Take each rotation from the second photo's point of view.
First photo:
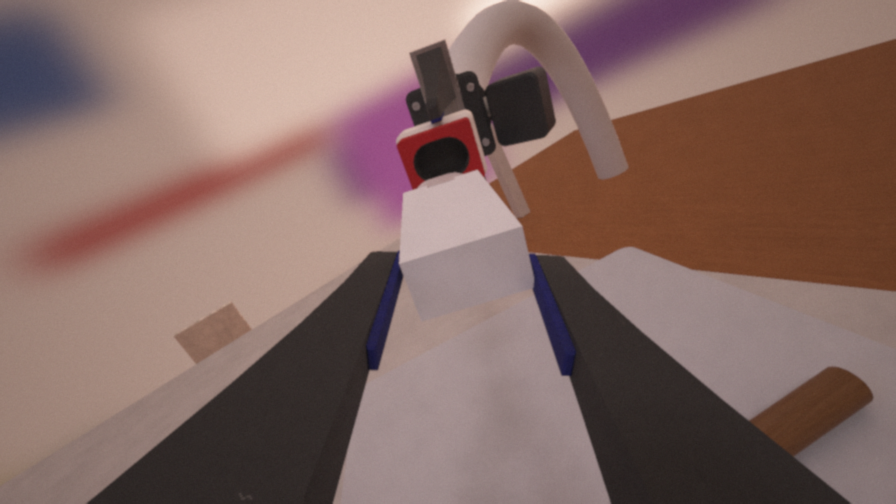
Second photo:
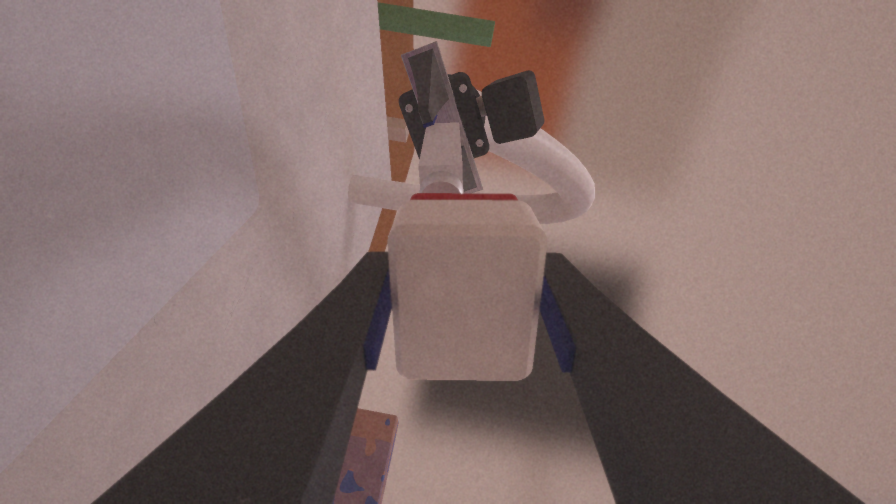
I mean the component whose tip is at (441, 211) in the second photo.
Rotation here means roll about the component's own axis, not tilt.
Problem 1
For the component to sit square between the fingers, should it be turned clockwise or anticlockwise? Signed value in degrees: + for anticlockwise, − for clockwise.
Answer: 17
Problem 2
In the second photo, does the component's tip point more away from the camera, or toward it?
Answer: toward
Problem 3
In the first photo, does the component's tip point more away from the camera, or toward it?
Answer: away
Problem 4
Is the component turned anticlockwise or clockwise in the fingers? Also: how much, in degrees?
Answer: clockwise, 17°
